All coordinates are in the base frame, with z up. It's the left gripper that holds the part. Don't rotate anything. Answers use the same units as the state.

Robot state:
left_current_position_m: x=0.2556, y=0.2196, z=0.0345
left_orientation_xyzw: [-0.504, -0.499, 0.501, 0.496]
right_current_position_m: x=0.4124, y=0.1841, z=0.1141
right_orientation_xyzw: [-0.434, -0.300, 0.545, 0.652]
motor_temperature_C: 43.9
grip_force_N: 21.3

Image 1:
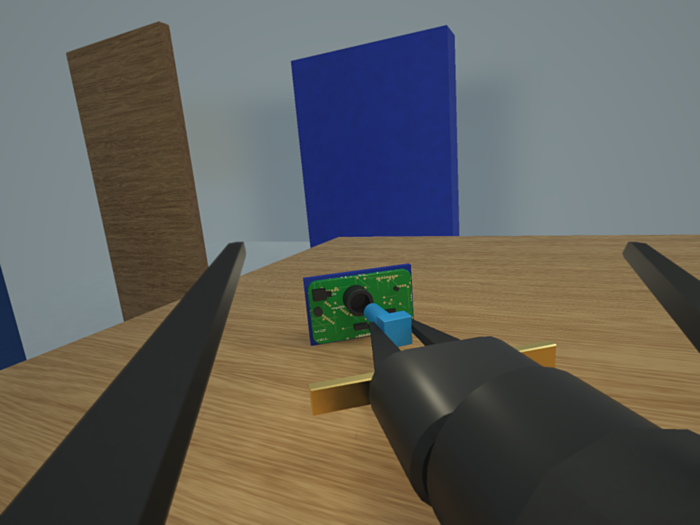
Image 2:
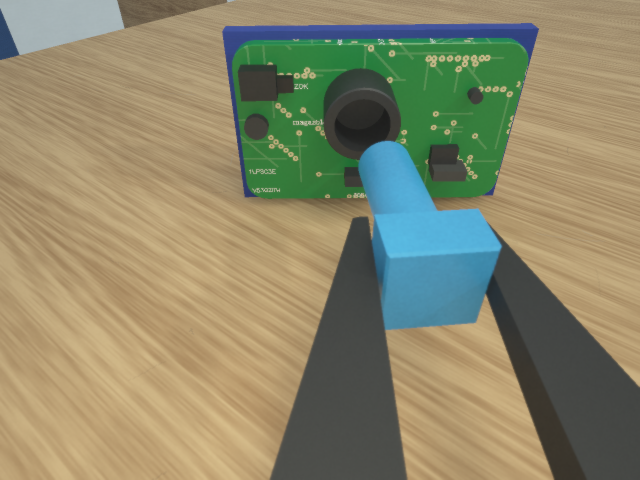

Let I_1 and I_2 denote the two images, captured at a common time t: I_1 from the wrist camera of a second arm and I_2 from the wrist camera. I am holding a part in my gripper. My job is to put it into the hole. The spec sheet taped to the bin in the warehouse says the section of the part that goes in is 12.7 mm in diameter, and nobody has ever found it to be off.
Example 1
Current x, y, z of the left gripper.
x=0.2556, y=0.2196, z=0.0345

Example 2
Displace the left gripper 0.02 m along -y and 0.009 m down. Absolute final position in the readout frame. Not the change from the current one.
x=0.2556, y=0.1996, z=0.0255
